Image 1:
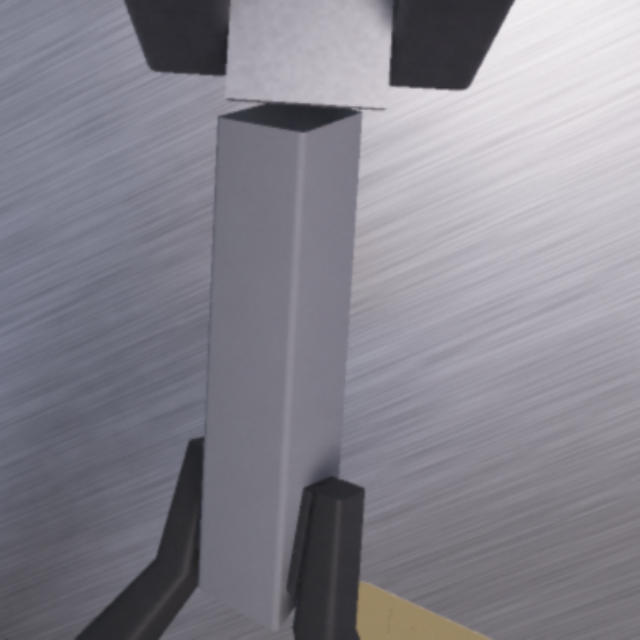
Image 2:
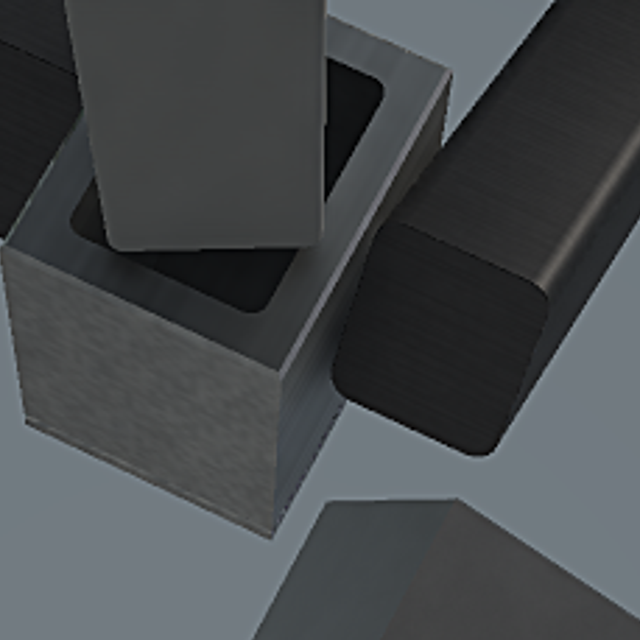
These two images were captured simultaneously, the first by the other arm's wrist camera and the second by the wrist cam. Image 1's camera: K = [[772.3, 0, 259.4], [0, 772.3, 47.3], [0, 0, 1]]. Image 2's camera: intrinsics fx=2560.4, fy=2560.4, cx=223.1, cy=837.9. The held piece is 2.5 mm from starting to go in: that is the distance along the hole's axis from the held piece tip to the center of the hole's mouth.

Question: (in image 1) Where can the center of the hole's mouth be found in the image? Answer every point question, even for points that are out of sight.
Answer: (305, 97)
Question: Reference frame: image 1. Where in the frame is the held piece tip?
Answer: (292, 113)
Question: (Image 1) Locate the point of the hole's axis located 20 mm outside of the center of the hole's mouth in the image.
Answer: (298, 227)
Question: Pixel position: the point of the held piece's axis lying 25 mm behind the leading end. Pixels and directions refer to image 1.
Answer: (284, 271)
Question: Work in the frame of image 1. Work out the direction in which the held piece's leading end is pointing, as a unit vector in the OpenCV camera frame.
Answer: [0.05, -0.99, -0.12]
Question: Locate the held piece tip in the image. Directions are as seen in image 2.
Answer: (213, 112)
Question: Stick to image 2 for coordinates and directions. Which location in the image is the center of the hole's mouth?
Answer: (228, 156)
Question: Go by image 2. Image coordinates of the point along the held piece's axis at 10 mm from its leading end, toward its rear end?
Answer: (207, 40)
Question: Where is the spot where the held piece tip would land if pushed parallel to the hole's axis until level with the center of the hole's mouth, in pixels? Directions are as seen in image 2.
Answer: (213, 132)
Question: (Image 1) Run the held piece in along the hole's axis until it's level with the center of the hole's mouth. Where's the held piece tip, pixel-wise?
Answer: (293, 97)
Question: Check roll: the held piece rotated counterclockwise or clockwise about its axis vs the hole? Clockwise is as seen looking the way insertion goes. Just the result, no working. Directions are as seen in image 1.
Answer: Counterclockwise
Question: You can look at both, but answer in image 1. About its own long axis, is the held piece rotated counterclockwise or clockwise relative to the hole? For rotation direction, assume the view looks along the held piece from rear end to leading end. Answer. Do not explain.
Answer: Counterclockwise
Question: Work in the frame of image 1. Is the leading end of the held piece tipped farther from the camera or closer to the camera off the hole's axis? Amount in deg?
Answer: 5° closer
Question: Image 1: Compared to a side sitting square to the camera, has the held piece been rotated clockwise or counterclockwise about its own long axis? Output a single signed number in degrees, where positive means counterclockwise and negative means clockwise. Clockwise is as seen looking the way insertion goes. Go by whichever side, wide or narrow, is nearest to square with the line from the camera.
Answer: 29
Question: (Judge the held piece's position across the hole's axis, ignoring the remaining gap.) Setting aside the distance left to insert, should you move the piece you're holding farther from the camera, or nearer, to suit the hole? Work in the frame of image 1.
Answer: Farther
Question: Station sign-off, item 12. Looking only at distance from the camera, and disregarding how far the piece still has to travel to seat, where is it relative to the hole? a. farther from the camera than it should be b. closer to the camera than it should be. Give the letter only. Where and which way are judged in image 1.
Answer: b
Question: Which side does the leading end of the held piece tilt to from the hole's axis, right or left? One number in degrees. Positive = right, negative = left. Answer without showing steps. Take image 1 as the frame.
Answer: 0
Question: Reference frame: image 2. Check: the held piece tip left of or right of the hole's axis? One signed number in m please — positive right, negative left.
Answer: -0.0011
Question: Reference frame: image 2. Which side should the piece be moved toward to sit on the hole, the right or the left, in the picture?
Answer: right
